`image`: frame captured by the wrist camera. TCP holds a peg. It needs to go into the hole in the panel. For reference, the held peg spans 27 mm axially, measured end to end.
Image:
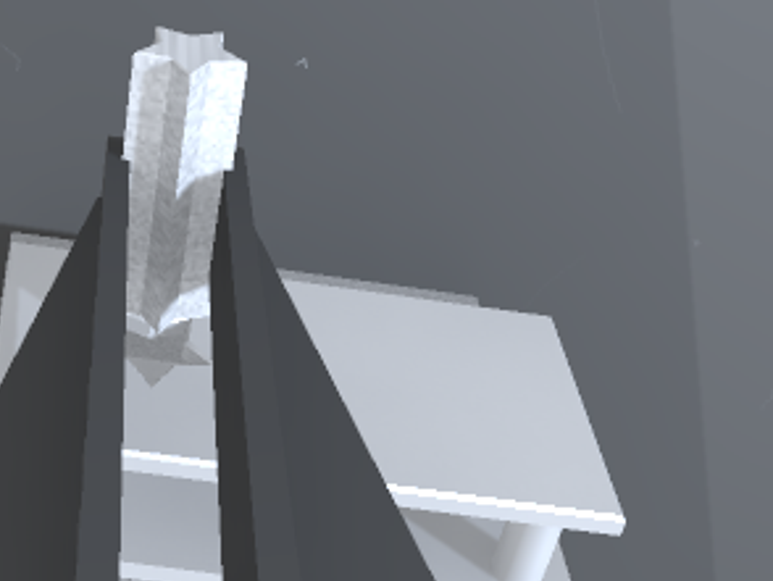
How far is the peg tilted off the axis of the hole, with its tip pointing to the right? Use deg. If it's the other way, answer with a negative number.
3

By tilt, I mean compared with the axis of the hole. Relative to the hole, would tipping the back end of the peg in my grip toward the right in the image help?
Yes
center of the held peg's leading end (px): (158, 304)
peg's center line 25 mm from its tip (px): (187, 72)
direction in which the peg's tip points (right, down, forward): [-0.08, 0.85, 0.52]
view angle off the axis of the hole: 54°

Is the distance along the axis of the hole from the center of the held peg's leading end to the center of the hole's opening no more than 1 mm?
no
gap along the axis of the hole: 4.7 mm
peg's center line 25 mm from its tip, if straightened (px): (204, 75)
